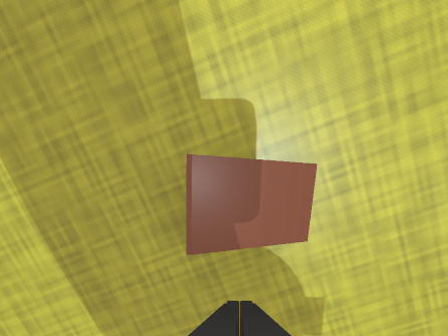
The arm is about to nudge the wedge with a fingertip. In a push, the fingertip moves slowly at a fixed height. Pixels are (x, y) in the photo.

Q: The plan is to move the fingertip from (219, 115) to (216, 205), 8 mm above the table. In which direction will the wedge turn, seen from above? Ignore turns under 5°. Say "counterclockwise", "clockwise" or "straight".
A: counterclockwise
